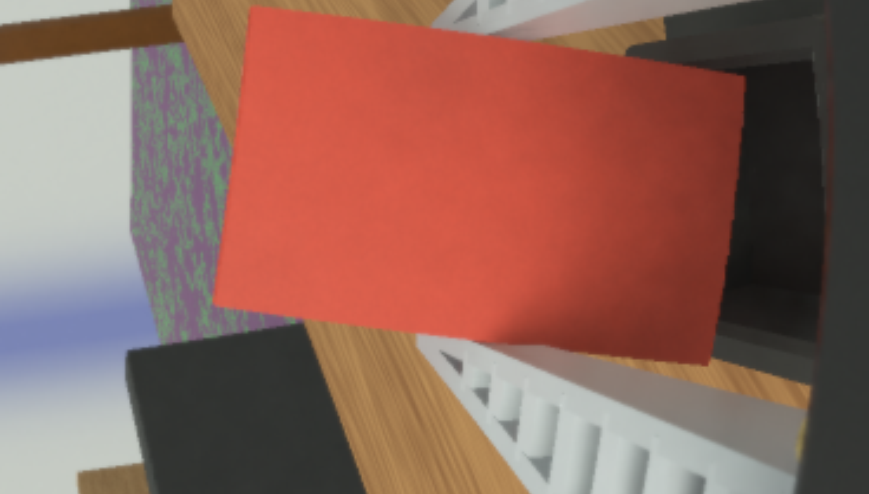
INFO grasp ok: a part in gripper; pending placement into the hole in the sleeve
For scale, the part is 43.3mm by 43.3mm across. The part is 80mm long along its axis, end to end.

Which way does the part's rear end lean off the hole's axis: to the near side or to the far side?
Far side

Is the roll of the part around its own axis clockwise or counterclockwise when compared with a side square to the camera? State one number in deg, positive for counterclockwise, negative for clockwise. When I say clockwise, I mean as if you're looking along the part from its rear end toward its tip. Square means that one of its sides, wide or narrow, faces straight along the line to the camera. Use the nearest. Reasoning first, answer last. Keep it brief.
Across its tip, its midline runs from (657, 340) to (688, 90)
Square to the camera, that would run from (656, 340) to (689, 90)
So it's rolled about 1° counterclockwise
So: +1

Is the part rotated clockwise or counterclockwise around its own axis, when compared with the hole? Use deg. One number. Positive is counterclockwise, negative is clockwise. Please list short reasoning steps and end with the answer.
Across its tip, its midline runs from (657, 340) to (688, 90)
Matched to the hole, that would run from (656, 340) to (689, 90)
So it's rolled about 1° counterclockwise
So: +1

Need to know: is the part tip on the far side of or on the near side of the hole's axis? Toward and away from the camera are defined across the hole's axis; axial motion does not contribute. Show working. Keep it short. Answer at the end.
Tip at (676, 215), hole at (729, 200)
Gap along the axis ≈ 10.7 mm
Pushed straight in, it lands at (718, 205)
Its miss has a component of 11.3 px to the far side
Scale that way ≈ 3.57 px/mm
Offset = 11.3 / 3.57 = 3.2 mm
So: Far side

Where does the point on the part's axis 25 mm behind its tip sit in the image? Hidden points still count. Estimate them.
(549, 198)

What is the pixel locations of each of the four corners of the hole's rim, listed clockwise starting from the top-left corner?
(644, 78), (805, 60), (817, 348), (660, 310)

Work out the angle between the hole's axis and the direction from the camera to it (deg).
47
